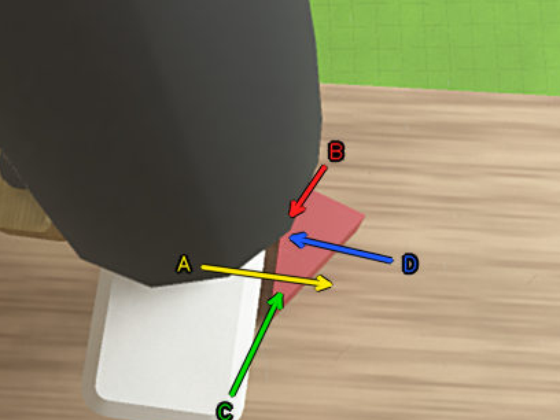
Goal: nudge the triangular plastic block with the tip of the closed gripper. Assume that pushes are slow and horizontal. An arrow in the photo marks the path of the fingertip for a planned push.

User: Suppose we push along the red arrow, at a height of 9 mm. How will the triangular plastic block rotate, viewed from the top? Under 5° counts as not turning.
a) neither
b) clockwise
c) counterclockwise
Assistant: c
